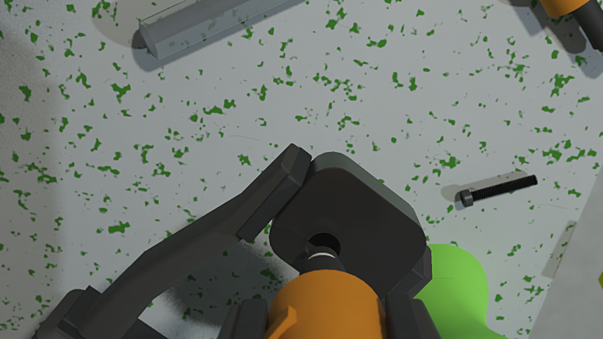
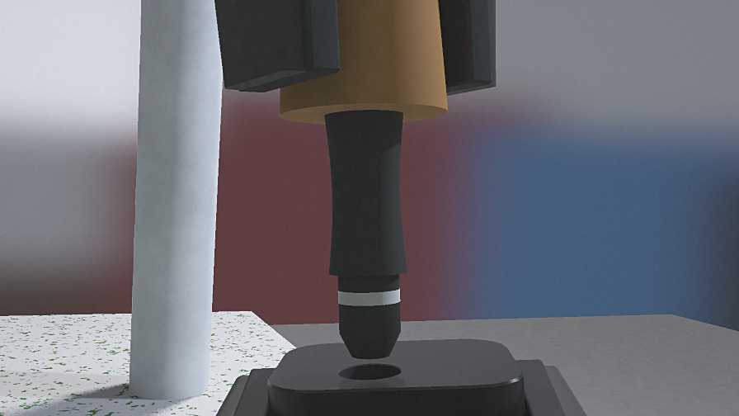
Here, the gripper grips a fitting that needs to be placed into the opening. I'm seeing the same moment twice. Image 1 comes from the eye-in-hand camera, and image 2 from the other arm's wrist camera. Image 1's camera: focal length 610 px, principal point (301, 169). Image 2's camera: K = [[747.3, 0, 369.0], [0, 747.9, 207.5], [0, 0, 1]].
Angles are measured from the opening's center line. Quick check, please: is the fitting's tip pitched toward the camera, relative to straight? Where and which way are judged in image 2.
Yes
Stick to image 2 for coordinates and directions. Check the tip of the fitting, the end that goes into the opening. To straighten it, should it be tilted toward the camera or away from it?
Away from it
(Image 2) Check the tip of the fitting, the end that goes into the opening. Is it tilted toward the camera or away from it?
Toward the camera
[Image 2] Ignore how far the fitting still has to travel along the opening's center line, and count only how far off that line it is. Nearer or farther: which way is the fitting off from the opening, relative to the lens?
Nearer
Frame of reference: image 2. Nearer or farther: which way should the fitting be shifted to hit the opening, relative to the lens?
Farther
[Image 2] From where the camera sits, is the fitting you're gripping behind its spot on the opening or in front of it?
In front
